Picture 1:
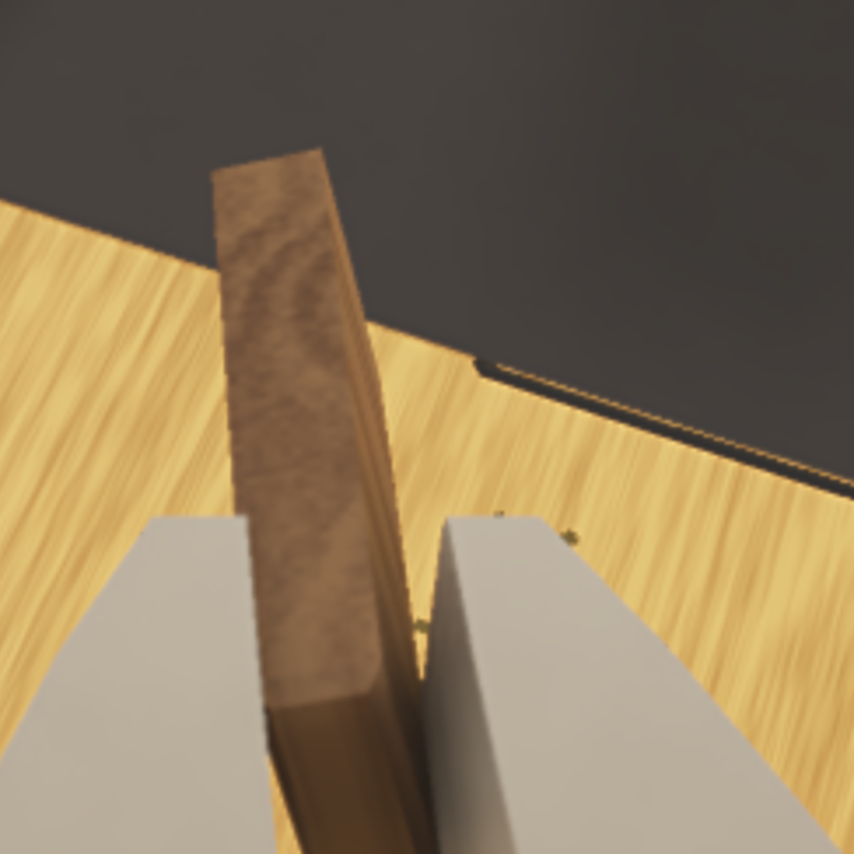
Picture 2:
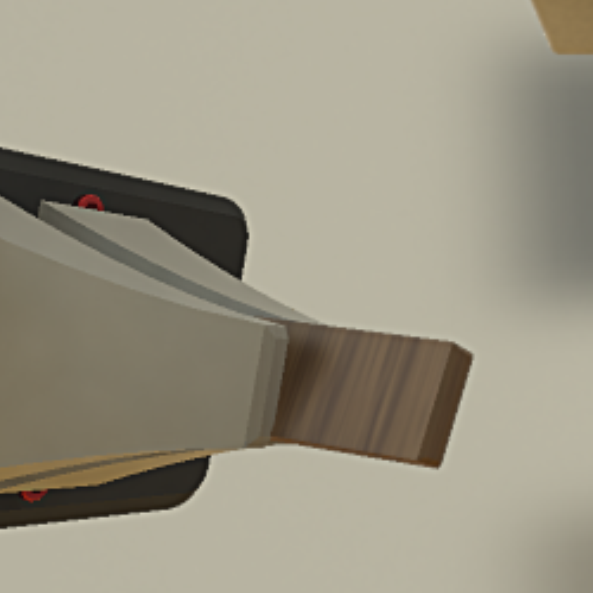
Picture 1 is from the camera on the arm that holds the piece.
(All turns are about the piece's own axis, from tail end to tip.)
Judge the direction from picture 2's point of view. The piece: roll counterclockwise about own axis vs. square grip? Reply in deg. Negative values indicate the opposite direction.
-15
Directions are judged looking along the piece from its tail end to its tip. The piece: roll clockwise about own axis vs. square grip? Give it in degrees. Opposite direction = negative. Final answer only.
-15
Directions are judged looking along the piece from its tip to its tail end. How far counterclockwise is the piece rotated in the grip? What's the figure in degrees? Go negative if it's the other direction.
-15
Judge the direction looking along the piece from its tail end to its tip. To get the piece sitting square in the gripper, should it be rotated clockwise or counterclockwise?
Clockwise
